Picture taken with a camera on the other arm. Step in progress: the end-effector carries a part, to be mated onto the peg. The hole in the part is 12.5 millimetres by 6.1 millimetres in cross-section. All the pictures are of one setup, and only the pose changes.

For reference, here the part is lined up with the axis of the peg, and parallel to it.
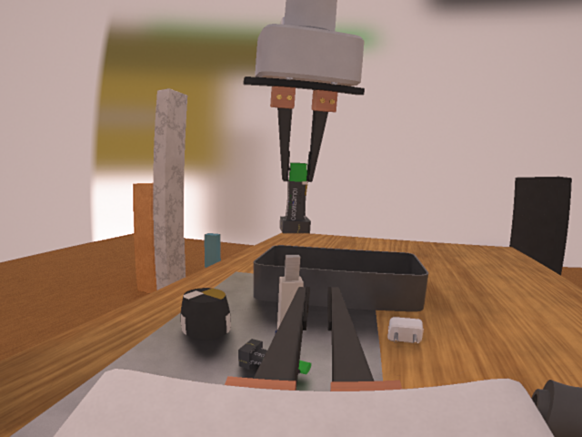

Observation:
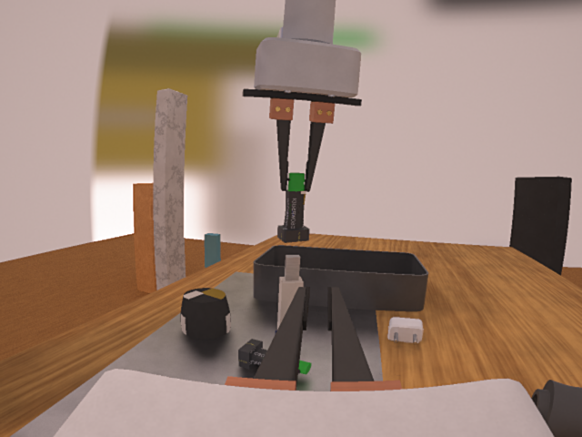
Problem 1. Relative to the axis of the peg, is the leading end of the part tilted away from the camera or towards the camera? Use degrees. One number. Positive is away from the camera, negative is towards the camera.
0
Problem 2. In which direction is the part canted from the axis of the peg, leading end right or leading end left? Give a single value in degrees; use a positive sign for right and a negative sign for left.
0
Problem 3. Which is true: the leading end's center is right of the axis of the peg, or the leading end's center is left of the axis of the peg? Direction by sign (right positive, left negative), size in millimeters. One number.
-1.0
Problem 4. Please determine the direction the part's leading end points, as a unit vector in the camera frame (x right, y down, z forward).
[-0.06, 0.97, 0.25]

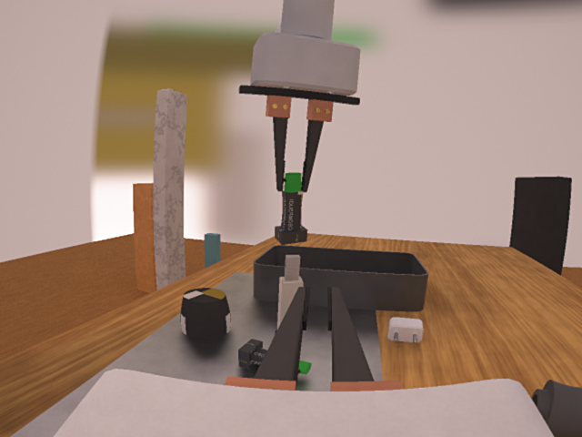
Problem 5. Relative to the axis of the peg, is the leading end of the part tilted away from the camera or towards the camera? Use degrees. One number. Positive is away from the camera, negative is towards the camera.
4
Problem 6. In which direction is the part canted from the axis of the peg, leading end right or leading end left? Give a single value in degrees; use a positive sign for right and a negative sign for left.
1
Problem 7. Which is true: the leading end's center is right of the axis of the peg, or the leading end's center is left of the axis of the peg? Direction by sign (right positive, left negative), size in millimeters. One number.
-2.9
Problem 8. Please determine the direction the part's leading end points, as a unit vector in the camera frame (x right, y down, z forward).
[-0.04, 0.95, 0.32]

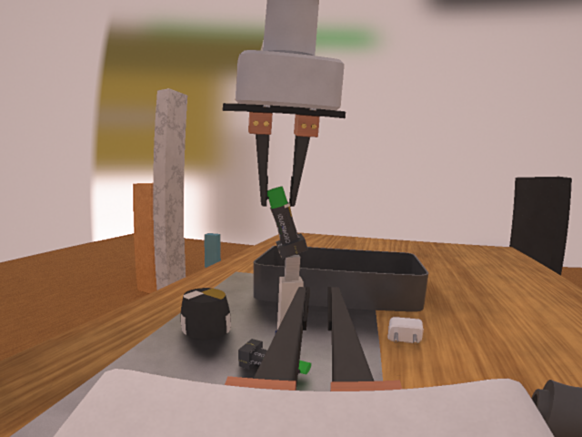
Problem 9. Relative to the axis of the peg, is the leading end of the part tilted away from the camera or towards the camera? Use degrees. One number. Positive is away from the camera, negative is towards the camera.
4
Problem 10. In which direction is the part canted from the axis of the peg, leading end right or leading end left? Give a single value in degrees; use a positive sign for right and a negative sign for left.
19
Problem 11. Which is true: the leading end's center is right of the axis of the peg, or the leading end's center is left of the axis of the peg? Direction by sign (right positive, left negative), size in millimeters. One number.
0.1
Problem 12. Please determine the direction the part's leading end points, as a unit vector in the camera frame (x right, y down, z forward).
[0.27, 0.91, 0.30]

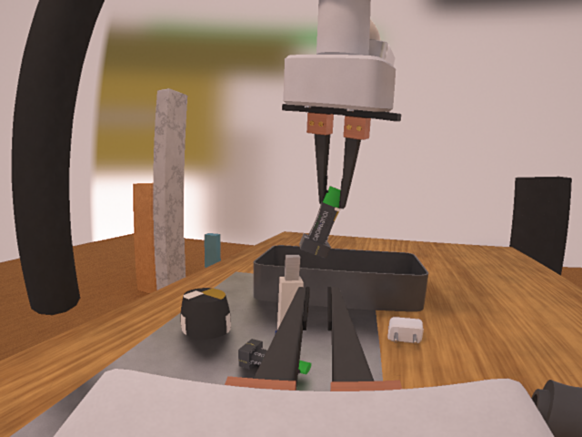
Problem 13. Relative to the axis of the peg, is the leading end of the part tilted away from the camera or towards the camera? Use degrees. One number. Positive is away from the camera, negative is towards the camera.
-4
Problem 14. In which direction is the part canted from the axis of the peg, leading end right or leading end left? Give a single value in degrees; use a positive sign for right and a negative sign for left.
-17
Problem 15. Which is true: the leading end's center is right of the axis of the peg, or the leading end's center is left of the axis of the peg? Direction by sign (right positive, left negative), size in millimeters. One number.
16.7
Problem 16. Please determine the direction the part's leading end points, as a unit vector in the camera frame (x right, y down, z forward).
[-0.35, 0.92, 0.18]

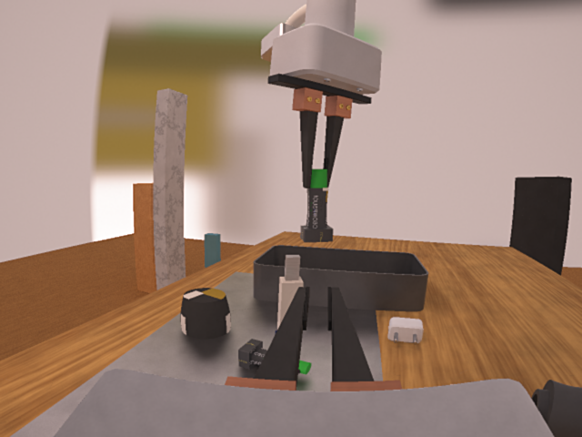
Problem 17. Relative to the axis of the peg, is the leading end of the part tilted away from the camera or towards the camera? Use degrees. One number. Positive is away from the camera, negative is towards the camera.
-4
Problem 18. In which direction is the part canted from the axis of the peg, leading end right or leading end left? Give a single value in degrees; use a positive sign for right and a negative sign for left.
3
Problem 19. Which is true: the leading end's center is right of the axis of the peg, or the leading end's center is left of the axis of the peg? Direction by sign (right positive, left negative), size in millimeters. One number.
18.9
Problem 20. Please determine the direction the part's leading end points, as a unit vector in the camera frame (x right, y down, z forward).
[-0.01, 0.98, 0.18]

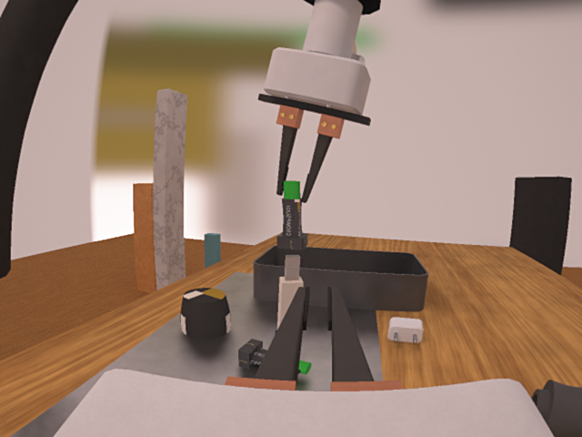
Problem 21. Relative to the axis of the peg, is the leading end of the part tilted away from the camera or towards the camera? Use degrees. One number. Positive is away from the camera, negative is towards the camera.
-2
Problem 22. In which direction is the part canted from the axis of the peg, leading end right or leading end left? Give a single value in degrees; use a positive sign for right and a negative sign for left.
4
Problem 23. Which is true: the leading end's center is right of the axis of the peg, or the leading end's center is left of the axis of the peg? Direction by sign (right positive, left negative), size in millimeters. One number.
-0.8
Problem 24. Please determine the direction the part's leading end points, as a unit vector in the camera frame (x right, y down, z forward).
[0.01, 0.98, 0.21]

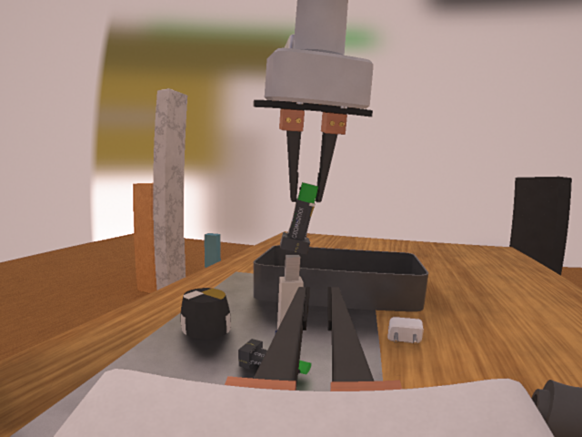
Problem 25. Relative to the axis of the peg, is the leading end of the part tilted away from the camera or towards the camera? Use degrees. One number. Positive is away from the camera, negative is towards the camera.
-4
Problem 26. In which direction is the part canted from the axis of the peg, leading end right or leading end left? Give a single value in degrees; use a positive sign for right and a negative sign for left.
-11
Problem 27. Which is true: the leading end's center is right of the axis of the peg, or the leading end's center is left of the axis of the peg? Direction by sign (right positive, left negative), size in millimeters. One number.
0.0
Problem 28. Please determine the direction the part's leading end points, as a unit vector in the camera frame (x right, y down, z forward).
[-0.24, 0.95, 0.19]
